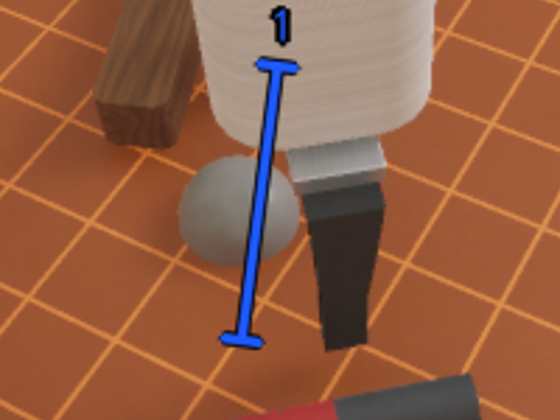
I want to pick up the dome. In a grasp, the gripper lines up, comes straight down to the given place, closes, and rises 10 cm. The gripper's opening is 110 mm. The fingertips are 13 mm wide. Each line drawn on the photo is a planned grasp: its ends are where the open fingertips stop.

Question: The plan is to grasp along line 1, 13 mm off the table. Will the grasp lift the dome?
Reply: No
